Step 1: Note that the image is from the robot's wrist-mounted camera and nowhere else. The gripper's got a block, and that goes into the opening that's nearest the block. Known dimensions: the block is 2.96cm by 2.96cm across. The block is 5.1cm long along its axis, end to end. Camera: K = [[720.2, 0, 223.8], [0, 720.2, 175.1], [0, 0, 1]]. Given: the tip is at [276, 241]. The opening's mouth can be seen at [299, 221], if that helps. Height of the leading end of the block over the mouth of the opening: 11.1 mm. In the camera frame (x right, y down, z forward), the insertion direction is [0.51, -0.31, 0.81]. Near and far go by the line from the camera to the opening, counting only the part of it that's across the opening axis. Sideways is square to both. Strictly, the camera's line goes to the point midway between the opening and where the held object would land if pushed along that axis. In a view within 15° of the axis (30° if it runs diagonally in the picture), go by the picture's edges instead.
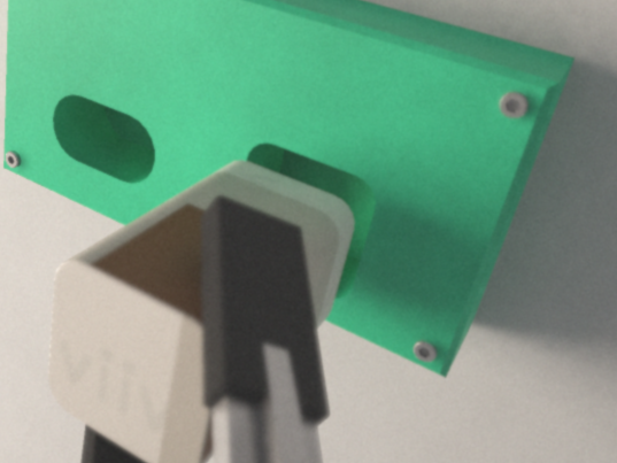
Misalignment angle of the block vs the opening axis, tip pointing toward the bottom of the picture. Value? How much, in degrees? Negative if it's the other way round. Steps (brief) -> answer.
Tip at [276, 241]
50 mm back along its center line: [127, 370]
If it were straight, that would be at [126, 369]
The difference has a component of 1.3 px toward the bottom of the picture
At about 6.77 px/mm, that's 1.3 / 6.77 = 0.2 mm
Its back end leans asin(0.2 / 50) = 0° that way
Answer: 0
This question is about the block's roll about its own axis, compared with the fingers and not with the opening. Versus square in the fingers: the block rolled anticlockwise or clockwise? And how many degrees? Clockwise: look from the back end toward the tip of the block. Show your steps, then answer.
Across its tip, its midline runs from [215, 214] to [342, 270]
Square in the fingers, that would run from [225, 191] to [329, 293]
So it's rolled about 25° anticlockwise
Answer: anticlockwise, 25 degrees
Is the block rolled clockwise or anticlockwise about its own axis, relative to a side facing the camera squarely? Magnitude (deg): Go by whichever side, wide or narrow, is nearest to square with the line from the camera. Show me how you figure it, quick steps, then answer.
Across its tip, its midline runs from [215, 214] to [342, 270]
Square to the camera, that would run from [229, 187] to [324, 297]
So it's rolled about 31° anticlockwise
Answer: anticlockwise, 31 degrees
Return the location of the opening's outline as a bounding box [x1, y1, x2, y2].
[228, 135, 381, 307]
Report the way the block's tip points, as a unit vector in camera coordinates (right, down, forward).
[0.50, -0.31, 0.81]
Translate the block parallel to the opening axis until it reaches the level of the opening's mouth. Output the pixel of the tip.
[299, 221]
